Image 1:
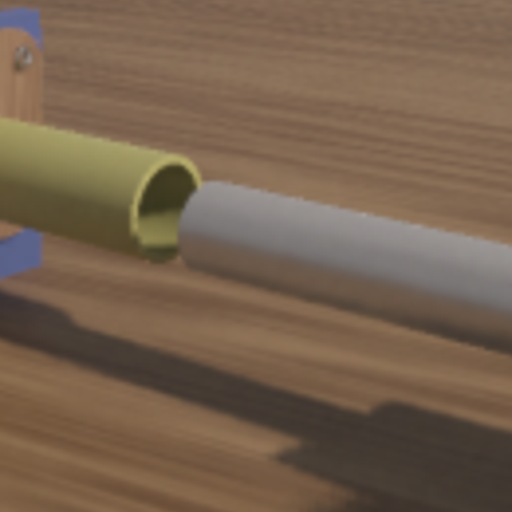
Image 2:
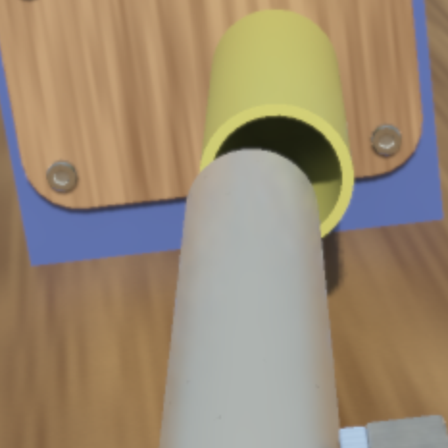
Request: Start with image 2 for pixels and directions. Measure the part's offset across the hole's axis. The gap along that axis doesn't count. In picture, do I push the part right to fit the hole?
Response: Yes
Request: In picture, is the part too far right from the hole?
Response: No
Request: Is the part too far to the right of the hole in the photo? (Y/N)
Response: N
